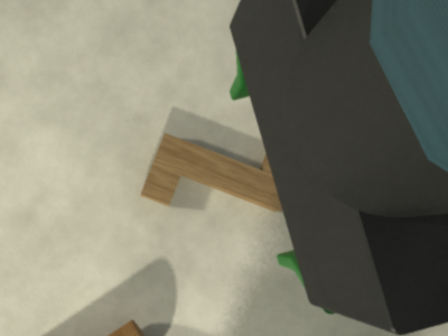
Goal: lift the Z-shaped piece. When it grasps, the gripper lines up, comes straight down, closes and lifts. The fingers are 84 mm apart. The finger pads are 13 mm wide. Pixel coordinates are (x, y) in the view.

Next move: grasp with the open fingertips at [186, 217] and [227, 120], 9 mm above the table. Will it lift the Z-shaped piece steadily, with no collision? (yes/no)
yes
